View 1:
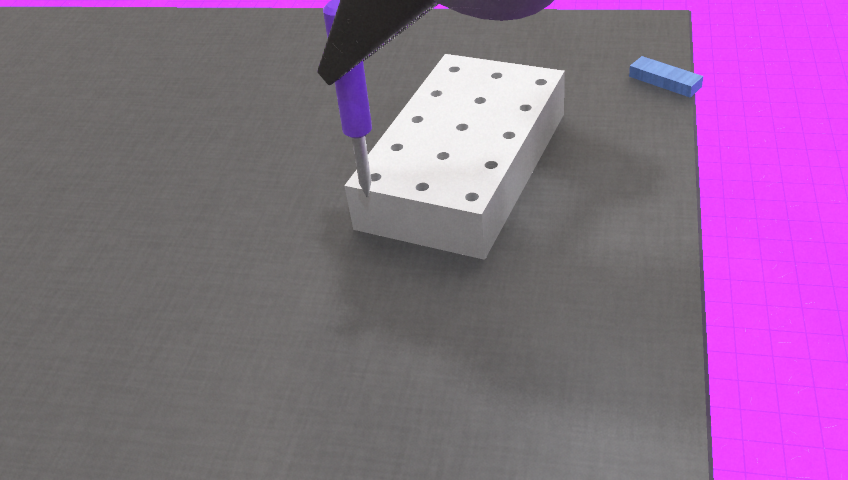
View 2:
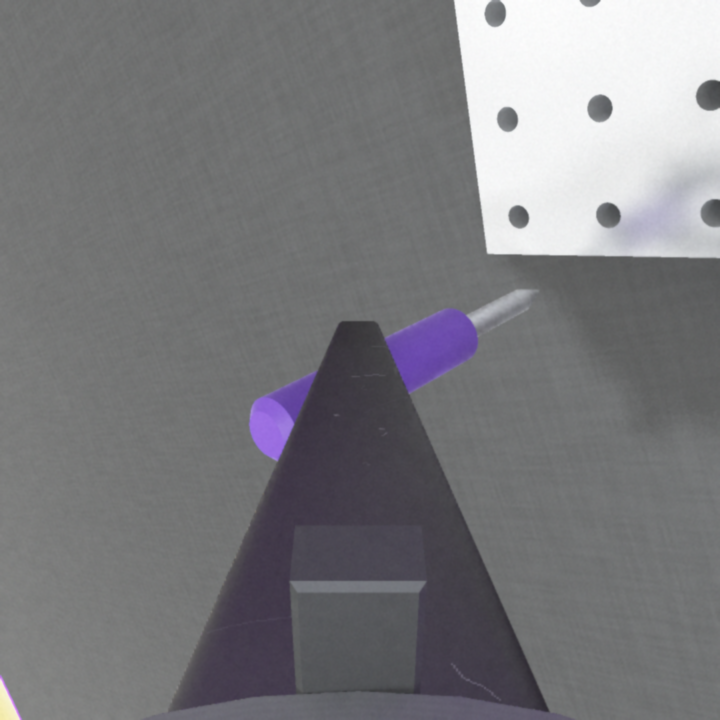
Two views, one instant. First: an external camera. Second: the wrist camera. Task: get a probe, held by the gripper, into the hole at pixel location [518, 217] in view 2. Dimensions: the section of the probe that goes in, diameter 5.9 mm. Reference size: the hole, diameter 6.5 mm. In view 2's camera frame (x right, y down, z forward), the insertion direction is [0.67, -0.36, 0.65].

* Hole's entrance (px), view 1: (374, 177)
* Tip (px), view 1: (367, 197)
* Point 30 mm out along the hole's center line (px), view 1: (366, 126)
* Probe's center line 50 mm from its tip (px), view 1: (353, 105)
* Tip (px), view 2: (538, 290)
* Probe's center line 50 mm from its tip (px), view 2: (422, 351)
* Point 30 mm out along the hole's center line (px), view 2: (452, 247)
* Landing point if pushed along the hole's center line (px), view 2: (546, 286)
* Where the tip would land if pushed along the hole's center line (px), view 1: (368, 203)
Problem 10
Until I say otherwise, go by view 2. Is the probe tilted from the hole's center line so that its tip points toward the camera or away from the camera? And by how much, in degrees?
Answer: Away, 1.2°
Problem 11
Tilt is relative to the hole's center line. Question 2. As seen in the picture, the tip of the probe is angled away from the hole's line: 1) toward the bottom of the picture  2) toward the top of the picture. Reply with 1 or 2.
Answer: 1
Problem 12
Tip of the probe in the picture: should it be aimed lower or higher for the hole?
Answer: higher
